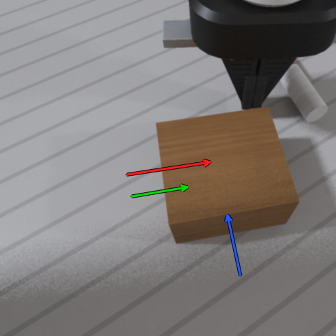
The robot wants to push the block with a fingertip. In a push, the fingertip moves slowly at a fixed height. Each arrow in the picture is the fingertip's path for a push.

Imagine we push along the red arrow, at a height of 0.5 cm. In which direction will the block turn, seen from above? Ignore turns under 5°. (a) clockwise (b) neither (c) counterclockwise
a
